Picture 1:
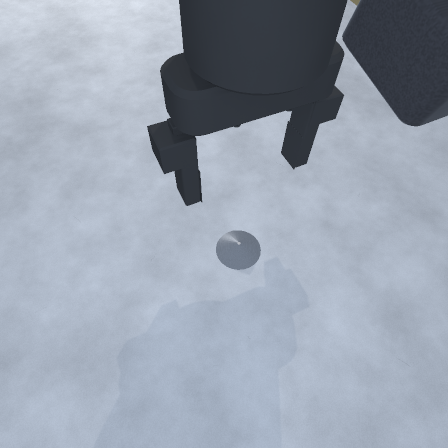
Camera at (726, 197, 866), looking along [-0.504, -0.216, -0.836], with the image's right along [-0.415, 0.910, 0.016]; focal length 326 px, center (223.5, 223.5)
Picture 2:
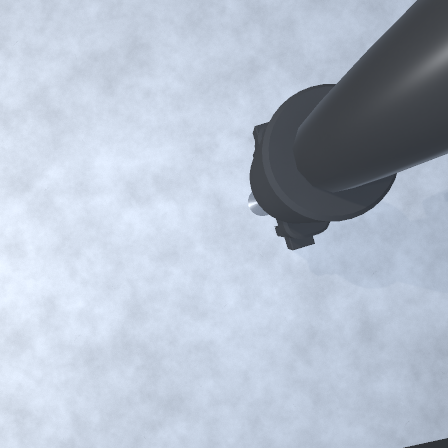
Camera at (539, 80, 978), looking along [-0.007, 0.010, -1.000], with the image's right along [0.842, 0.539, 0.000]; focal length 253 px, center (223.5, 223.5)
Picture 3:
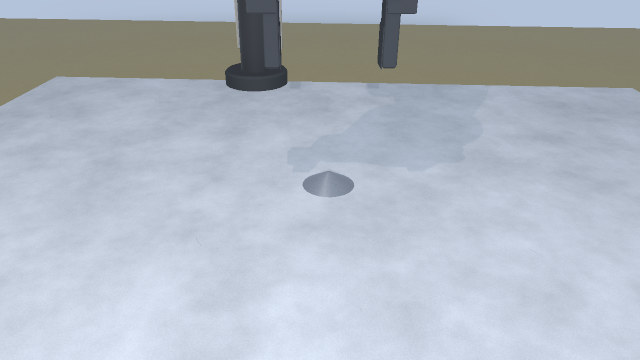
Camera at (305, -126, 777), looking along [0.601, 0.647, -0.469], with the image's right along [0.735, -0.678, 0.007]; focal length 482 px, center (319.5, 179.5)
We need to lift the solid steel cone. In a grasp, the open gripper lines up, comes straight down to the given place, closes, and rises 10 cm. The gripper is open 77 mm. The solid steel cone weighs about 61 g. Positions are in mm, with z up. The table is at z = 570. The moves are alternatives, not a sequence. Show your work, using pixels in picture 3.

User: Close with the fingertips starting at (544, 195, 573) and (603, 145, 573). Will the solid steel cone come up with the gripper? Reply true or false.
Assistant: Open fingertips: (273, 171) and (356, 171)
Their height above the table: 3 mm
Way in: clear.
The fingers overlap it by 5 mm from their tips.
They meet a corner or a slope.
That's too steep for friction to hold.
Answer: false

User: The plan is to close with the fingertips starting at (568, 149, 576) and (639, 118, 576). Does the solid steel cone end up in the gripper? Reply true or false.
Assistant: Open fingertips: (326, 177) and (403, 166)
Their height above the table: 6 mm
Way in: a finger hits the solid steel cone at (326, 172).
Answer: false
